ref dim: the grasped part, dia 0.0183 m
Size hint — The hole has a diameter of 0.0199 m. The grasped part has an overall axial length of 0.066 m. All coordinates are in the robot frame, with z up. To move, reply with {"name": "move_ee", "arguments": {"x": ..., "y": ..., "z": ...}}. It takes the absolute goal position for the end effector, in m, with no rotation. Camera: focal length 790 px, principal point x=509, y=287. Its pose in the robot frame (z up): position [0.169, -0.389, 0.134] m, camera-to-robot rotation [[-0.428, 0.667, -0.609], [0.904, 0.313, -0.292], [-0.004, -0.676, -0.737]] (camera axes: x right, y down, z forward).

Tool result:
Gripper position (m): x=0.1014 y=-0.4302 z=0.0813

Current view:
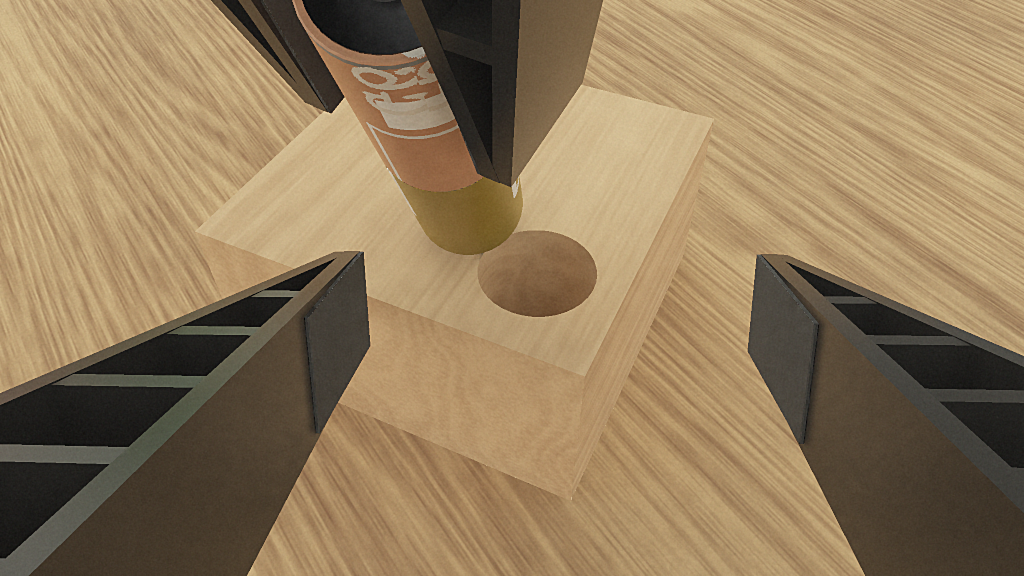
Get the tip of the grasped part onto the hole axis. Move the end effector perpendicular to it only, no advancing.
{"name": "move_ee", "arguments": {"x": 0.1067, "y": -0.4151, "z": 0.0813}}
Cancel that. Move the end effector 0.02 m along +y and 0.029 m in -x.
{"name": "move_ee", "arguments": {"x": 0.0724, "y": -0.4102, "z": 0.0813}}
